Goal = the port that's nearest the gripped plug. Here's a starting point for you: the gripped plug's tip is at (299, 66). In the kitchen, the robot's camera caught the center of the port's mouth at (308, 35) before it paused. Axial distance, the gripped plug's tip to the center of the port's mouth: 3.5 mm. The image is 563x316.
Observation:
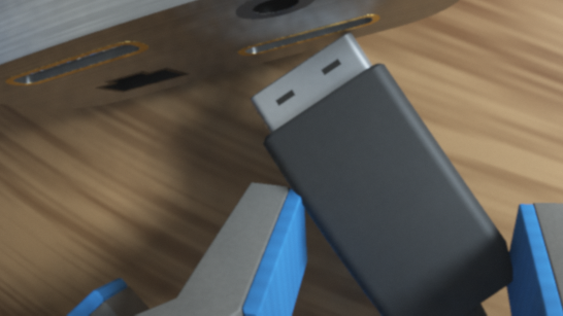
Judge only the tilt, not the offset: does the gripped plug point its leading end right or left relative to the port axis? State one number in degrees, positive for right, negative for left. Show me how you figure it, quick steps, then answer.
Leading end at (299, 66)
30 mm back along its center line: (400, 217)
If it were straight, that would be at (344, 241)
The difference has a component of 60.3 px right
At about 6.09 px/mm, that's 60.3 / 6.09 = 9.9 mm
Its tail end leans asin(9.9 / 30) = 19° that way, so its leading end points left
Final answer: -19
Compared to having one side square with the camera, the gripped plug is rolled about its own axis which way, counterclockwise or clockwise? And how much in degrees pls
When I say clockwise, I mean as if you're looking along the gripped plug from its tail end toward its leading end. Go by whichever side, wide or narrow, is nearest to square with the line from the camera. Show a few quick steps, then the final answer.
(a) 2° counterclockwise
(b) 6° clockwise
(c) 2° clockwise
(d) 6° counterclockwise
Across its leading end, its midline runs from (250, 100) to (350, 32)
Square to the camera, that would run from (248, 100) to (351, 34)
So it's rolled about 6° counterclockwise
Final answer: d
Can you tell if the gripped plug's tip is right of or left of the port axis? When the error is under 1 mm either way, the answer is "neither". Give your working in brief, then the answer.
Leading end at (299, 66), port at (308, 35)
Gap along the axis ≈ 3.5 mm
Pushed straight in, it lands at (295, 47)
Its miss has a component of 15.3 px left
Scale that way ≈ 6.12 px/mm
Offset = 15.3 / 6.12 = 2.5 mm
Final answer: left
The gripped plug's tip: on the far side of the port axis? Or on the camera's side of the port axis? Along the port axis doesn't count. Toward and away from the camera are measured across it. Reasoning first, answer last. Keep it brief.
Leading end at (299, 66), port at (308, 35)
Gap along the axis ≈ 3.5 mm
Pushed straight in, it lands at (295, 47)
Its miss has a component of 8.2 px away from the camera
Scale that way ≈ 1.29 px/mm
Offset = 8.2 / 1.29 = 6.4 mm
Final answer: far side
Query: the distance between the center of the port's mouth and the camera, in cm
8.4 cm
